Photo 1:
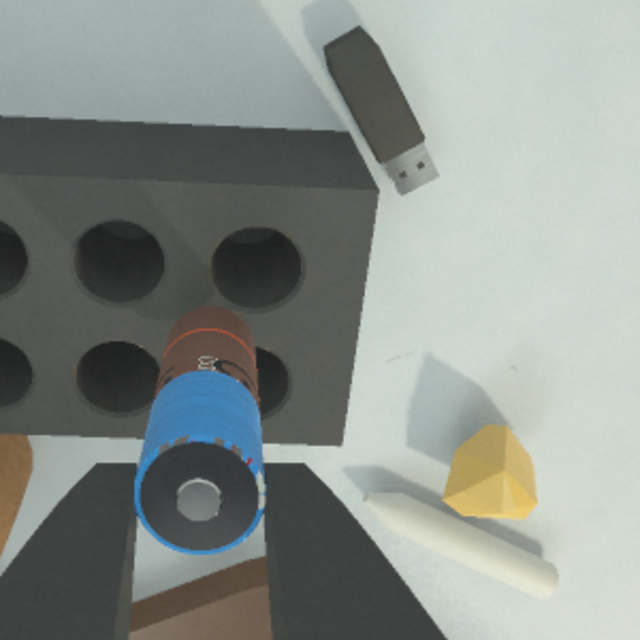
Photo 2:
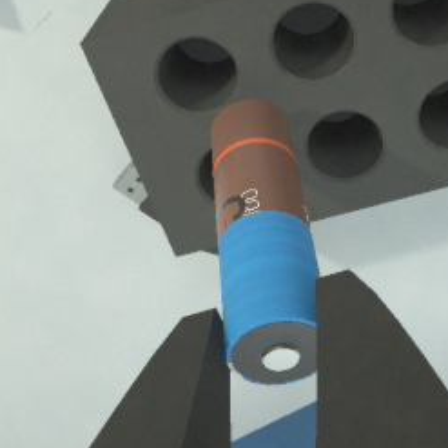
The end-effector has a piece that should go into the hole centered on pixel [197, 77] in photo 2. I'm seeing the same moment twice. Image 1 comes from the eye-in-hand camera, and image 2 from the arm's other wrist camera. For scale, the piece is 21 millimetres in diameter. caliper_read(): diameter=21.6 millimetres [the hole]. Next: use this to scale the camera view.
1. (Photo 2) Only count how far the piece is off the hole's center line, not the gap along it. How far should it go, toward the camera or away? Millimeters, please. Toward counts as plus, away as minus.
+9.6 mm
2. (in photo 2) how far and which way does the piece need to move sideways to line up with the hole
16.0 mm left
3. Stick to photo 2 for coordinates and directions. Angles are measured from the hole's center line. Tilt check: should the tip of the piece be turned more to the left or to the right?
right
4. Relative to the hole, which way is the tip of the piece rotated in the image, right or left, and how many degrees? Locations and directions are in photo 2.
Left, 8 degrees
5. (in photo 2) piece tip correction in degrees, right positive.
8
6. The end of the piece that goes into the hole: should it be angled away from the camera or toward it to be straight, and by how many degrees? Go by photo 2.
Away from the camera, 10°
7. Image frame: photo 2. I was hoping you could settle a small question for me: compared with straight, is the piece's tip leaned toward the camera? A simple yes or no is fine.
Yes
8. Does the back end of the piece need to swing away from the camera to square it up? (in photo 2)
No
